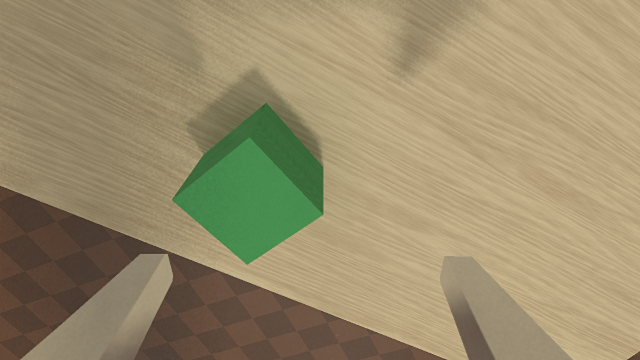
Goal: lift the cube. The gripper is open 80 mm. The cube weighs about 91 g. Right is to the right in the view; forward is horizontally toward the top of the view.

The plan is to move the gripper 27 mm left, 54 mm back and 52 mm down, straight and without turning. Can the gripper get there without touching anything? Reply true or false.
true
